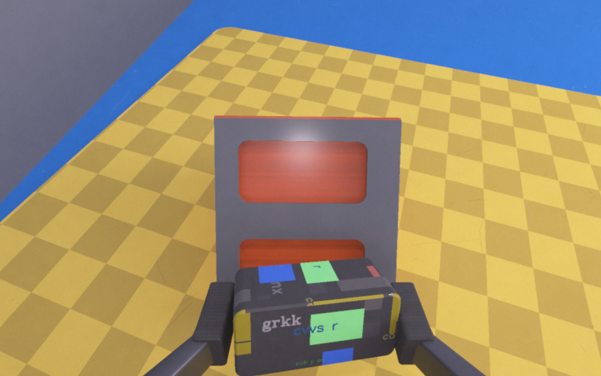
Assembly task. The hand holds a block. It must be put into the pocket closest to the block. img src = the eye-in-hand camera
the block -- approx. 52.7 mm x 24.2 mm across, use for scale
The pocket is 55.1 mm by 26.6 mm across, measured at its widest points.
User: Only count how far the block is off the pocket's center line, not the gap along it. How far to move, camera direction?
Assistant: 2 mm toward the camera.
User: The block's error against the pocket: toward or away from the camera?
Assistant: Away
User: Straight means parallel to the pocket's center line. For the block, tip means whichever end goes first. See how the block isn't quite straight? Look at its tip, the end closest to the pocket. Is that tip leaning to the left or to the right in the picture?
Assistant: Left
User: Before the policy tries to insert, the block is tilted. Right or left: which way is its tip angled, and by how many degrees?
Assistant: Left, 10.6 degrees
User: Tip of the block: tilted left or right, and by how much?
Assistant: Left by 10.6°
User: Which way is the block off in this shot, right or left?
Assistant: It's off to the right.
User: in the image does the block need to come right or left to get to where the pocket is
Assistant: left
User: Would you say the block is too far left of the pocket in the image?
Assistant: No
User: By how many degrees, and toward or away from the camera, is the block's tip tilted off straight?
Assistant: 10.1 degrees, toward the camera.
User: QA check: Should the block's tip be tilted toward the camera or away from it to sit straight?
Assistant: The tip should be tilted 10.1° away from the camera.
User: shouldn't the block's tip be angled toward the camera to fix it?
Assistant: no
